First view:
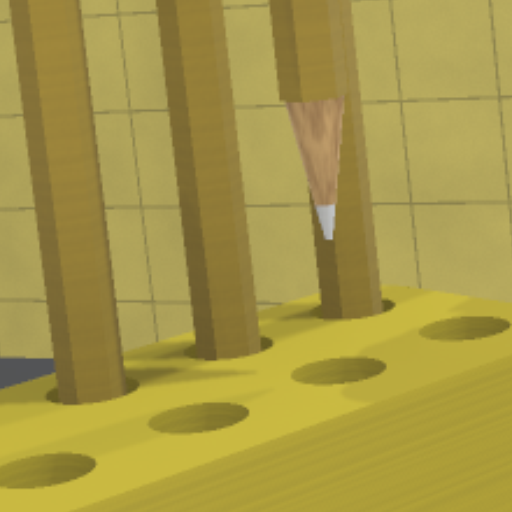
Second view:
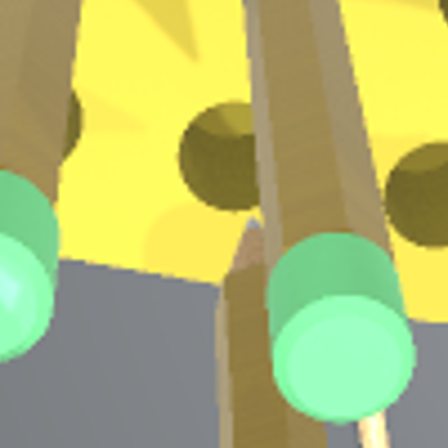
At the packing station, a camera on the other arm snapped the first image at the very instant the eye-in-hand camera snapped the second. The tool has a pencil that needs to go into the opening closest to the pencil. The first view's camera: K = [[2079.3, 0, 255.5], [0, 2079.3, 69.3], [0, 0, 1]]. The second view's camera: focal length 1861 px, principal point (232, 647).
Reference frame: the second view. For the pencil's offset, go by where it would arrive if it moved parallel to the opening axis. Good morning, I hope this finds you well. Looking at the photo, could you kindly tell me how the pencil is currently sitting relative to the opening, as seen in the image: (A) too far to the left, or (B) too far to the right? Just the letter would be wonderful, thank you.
B
